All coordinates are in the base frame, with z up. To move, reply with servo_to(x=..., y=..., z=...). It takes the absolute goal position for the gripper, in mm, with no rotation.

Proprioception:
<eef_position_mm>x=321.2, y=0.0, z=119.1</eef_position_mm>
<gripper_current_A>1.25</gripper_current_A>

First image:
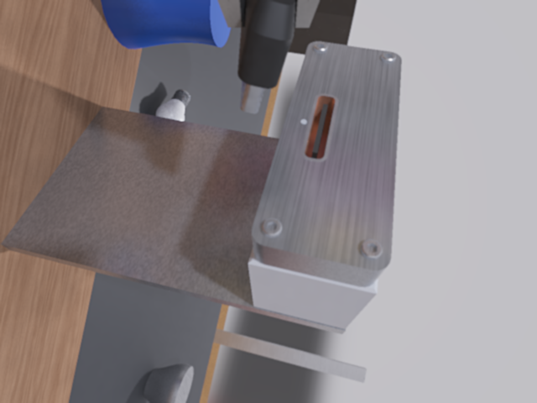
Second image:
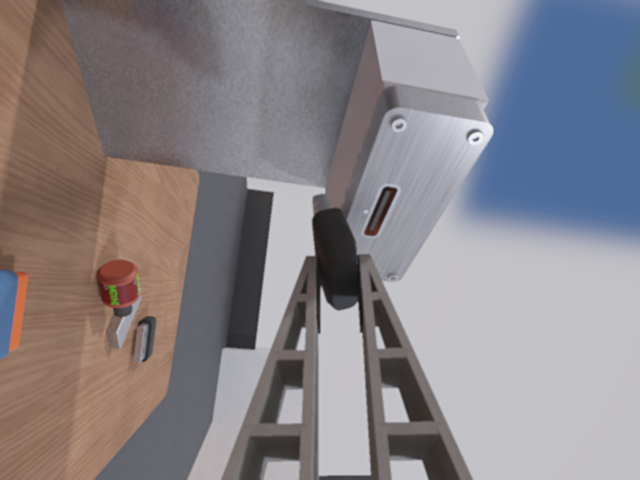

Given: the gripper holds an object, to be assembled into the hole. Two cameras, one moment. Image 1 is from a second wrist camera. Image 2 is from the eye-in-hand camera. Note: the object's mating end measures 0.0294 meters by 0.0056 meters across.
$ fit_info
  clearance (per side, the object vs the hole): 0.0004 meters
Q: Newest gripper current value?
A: 1.25 A
